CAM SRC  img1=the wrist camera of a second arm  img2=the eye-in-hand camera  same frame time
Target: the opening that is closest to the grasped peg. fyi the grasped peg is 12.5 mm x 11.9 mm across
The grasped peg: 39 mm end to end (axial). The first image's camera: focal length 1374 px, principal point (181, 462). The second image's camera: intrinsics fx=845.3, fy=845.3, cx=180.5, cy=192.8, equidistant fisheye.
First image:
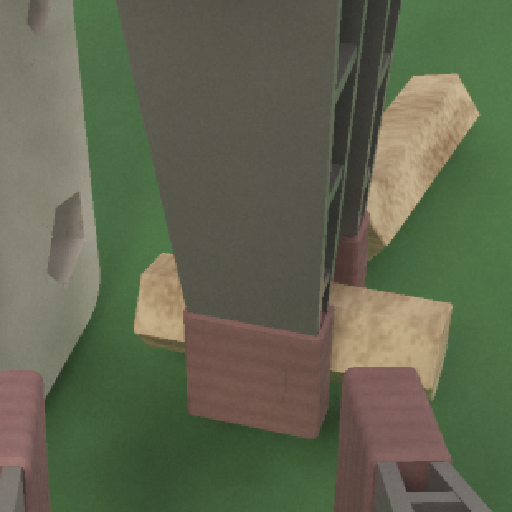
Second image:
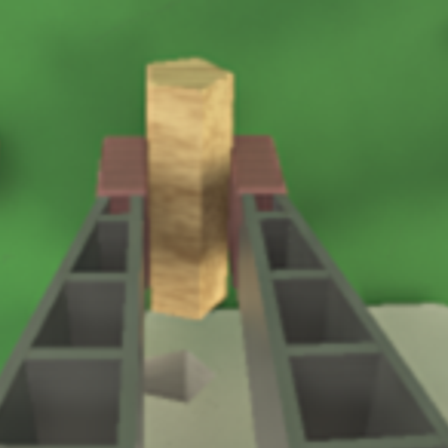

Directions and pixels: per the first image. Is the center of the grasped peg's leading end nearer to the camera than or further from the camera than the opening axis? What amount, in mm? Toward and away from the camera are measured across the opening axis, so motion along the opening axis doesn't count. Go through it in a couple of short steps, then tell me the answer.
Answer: The first image: leading end at (149, 300), opening at (66, 240)
The second image: leading end at (184, 297), opening at (174, 375)
Let g be the gap along the axis, d the offset away from the first image's camera, and s the offset downward in the first image
s ≈ 5.7 mm
In the first image it looks 11.9 mm out along the axis: 0.94 g + 0.35 d - 0.01 s = 11.9
In the second image it looks 1.8 mm across the axis (right is positive): -0.77 d + 0.64 s = 1.8
Solving: g = 11.8 mm, d = 2.4 mm
So: 2.4 mm further

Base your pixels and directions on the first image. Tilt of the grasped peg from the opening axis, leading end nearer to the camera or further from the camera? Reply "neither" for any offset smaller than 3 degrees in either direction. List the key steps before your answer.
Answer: If it were straight, the grasped peg would be seen about 73° from end-on
It's seen about 73° from end-on
Its tail end leans 73 - 73 = 0°
So: neither

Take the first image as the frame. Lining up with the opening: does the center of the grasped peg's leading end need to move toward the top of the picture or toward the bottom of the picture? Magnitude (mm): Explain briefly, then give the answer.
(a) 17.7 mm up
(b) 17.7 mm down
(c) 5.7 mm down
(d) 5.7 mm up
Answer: Leading end at (149, 300), opening at (66, 240)
Gap along the axis ≈ 11.8 mm
Pushed straight in, it lands at (65, 284)
Its miss has a component of 43.7 px toward the bottom of the picture
Scale that way ≈ 7.63 px/mm
Offset = 43.7 / 7.63 = 5.7 mm
So: d

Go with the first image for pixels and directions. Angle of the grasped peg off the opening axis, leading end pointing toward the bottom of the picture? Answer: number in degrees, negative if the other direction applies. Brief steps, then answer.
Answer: Leading end at (149, 300)
30 mm back along its center line: (373, 341)
If it were straight, that would be at (373, 341)
The difference has a component of 0.0 px toward the top of the picture
At about 7.99 px/mm, that's 0.0 / 7.99 = 0.0 mm
Its tail end leans asin(0.0 / 30) = 0° that way
So: 0

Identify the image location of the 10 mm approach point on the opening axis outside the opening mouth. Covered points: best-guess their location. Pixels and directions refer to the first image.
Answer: (138, 253)

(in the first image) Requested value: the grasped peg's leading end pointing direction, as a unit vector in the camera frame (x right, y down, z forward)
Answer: [-0.95, -0.20, 0.24]

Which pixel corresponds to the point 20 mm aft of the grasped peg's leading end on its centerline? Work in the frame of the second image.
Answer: (185, 189)

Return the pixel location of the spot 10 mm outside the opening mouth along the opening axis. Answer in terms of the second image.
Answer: (173, 329)

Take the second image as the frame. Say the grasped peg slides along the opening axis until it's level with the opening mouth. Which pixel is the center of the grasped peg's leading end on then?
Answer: (184, 351)
